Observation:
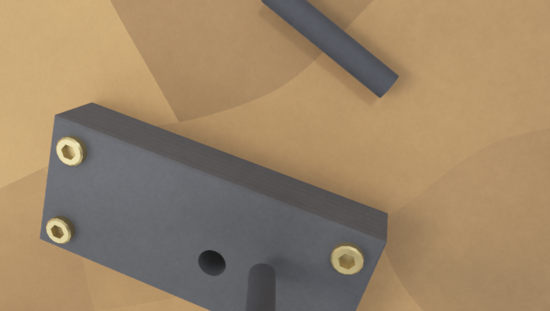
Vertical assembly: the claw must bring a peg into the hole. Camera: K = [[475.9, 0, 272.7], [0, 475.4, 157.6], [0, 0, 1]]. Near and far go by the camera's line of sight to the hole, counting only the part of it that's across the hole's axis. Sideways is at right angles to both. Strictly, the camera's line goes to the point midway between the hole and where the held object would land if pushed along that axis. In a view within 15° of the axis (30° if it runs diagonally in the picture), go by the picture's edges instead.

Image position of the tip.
[261, 274]

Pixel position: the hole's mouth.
[211, 263]

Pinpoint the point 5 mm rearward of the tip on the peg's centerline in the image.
[261, 291]

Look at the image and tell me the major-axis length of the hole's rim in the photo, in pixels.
29

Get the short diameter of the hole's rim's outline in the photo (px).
24

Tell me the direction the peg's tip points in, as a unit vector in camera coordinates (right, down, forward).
[0.01, -0.40, 0.92]

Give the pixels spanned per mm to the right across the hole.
4.9

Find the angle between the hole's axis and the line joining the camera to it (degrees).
37.1

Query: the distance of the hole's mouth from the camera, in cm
9.9 cm

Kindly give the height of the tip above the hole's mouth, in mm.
3.2

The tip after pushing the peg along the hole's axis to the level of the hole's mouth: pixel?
[266, 266]

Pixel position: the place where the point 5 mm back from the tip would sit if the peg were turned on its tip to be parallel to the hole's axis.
[254, 289]

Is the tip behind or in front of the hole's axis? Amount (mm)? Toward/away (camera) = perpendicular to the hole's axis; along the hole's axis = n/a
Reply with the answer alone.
6.1 mm in front

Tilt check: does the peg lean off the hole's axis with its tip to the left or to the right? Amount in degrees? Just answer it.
14.0 deg left

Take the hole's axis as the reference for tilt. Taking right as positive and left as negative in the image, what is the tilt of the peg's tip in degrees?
-14.0°

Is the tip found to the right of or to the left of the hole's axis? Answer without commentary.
Right

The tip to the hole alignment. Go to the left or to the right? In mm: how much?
9.6 mm left
